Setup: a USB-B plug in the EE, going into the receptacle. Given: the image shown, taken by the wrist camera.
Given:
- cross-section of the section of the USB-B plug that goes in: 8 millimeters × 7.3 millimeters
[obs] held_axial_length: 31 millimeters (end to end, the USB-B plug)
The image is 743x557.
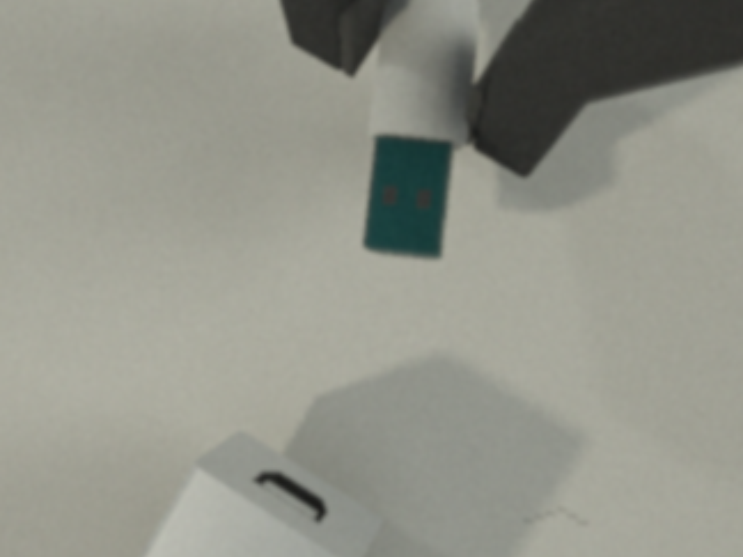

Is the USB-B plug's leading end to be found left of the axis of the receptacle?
Yes
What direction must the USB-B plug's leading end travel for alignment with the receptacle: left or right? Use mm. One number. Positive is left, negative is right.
-2.8
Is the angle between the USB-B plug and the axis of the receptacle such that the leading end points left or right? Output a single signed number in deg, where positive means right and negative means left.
+24
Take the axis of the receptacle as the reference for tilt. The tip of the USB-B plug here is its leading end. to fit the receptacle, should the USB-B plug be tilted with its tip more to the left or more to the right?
left
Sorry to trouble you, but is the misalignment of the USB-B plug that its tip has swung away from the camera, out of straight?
No
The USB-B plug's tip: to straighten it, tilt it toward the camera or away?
Away, by 10°.
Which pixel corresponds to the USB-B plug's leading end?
(403, 255)
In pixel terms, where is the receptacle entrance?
(293, 493)
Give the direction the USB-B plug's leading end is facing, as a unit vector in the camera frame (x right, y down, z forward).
[-0.12, 0.99, -0.08]
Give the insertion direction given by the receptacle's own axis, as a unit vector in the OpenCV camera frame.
[-0.50, 0.86, 0.11]
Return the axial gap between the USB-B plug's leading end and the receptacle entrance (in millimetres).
28.1
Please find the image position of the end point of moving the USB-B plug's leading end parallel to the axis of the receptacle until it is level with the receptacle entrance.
(272, 478)
